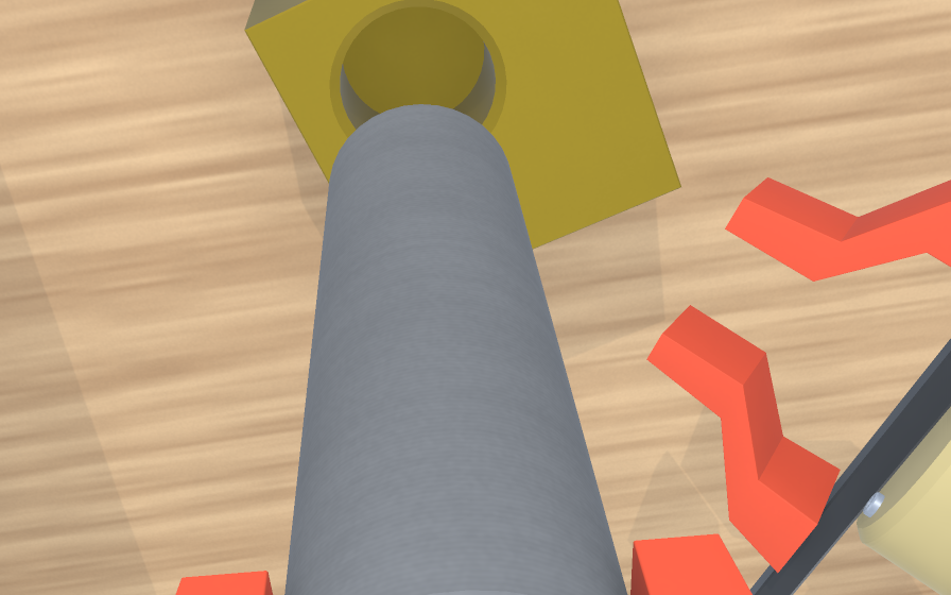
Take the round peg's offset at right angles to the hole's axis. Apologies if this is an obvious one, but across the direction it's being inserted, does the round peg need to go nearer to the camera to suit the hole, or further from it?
nearer
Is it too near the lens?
No
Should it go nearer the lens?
Yes
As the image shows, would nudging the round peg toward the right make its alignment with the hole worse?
No
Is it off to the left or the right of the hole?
left
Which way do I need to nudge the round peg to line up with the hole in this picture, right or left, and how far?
Right, 2 mm
